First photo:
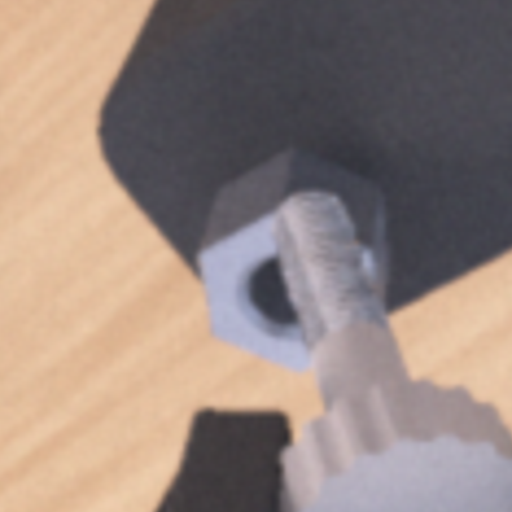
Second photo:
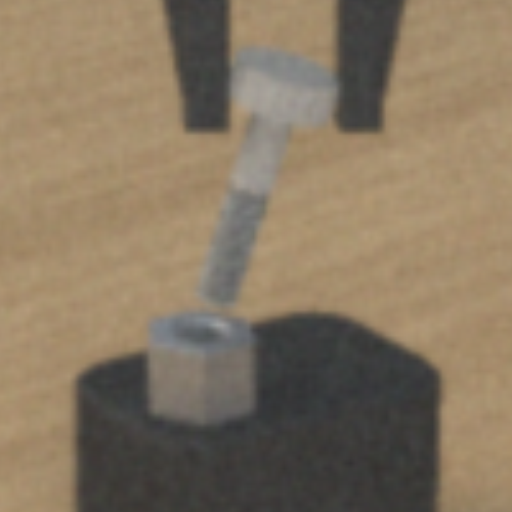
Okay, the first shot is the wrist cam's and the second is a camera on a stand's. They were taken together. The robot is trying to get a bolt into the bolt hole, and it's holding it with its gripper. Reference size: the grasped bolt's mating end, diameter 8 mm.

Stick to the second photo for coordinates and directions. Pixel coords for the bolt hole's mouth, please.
[200, 330]
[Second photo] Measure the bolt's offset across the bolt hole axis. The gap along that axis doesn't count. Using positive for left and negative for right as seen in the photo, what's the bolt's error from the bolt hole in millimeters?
-2.5 mm
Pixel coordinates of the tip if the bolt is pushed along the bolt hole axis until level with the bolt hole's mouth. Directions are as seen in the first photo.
[311, 215]
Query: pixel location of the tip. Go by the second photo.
[214, 299]
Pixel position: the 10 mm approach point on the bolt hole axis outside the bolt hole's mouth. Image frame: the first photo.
[277, 353]
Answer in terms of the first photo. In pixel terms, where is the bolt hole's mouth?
[289, 297]
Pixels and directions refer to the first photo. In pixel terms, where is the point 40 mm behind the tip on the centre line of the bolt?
[399, 481]
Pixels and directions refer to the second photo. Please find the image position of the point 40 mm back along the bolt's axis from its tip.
[278, 100]
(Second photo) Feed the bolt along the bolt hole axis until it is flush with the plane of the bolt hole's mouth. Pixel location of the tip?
[214, 308]
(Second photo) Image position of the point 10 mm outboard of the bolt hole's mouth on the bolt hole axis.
[200, 278]
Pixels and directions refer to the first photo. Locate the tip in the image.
[309, 224]
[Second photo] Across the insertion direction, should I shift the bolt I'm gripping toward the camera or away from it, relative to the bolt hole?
I should shift it toward the camera.
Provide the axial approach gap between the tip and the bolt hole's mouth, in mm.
1.8 mm
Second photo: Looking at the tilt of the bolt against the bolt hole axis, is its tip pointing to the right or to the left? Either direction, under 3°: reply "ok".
Left
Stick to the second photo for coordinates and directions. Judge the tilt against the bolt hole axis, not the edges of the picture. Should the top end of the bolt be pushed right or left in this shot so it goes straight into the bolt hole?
Left.
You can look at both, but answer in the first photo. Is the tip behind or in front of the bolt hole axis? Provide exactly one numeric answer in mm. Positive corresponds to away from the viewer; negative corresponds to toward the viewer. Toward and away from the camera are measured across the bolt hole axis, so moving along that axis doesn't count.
-10.5
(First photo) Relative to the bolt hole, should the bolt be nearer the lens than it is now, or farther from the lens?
Farther
